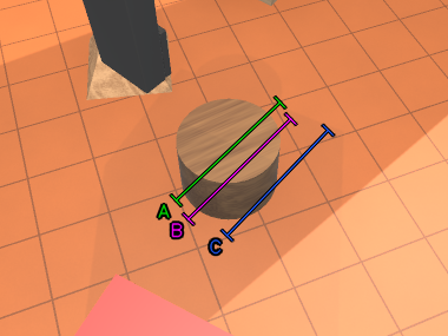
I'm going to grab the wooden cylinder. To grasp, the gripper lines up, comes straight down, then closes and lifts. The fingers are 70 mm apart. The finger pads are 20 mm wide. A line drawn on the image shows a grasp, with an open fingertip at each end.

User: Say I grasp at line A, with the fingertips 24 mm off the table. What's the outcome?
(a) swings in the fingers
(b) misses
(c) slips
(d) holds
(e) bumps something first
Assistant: d
